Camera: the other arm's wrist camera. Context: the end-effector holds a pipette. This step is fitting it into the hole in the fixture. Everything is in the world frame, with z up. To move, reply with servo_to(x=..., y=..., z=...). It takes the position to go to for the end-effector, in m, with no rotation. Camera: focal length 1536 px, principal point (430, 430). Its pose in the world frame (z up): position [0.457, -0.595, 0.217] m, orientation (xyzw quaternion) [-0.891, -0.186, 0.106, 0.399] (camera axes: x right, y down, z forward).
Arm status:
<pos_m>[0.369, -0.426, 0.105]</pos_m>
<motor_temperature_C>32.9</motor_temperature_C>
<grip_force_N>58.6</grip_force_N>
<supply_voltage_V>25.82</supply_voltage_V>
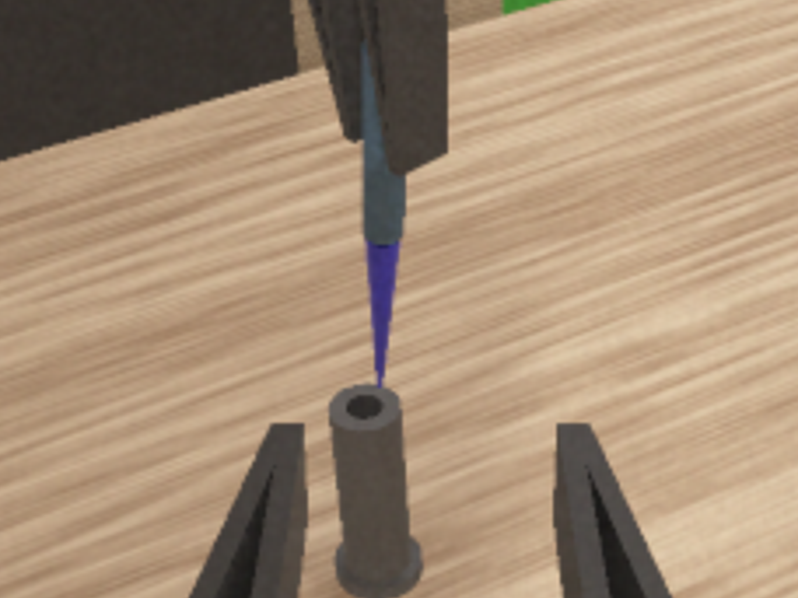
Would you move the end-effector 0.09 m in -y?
servo_to(x=0.369, y=-0.516, z=0.105)
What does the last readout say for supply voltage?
25.82 V
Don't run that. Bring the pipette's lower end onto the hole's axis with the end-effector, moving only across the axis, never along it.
servo_to(x=0.364, y=-0.423, z=0.105)
